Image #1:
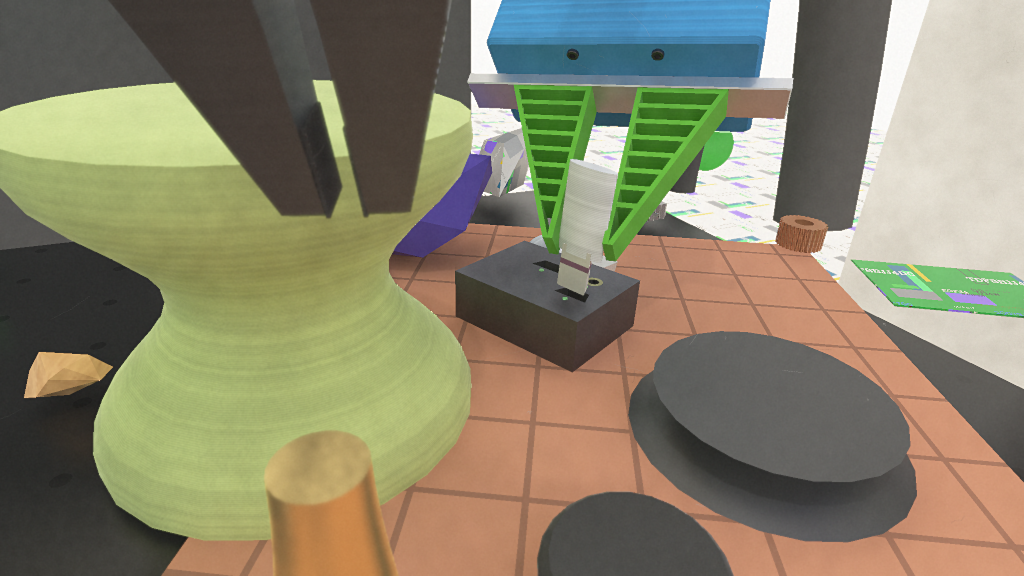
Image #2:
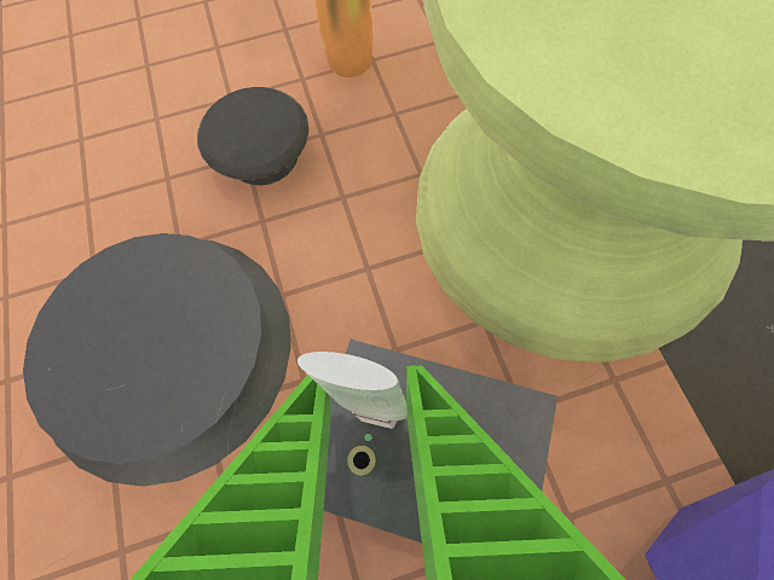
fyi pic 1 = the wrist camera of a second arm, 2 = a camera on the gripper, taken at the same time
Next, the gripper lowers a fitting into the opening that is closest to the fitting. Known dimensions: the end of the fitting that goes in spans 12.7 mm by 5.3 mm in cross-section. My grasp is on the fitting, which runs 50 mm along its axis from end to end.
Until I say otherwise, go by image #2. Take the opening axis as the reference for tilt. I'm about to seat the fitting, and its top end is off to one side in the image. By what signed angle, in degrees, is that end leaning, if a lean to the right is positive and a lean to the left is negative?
-4°
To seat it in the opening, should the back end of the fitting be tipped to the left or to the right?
right
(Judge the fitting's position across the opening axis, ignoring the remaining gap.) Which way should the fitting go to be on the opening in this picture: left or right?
left
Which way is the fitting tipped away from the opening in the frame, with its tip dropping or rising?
dropping
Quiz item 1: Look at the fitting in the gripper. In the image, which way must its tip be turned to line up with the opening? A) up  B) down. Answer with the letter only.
A
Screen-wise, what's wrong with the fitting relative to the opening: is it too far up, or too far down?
It's too far down on the screen.
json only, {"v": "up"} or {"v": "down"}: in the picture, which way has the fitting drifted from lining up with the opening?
{"v": "down"}
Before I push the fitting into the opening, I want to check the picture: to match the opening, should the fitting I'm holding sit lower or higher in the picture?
higher
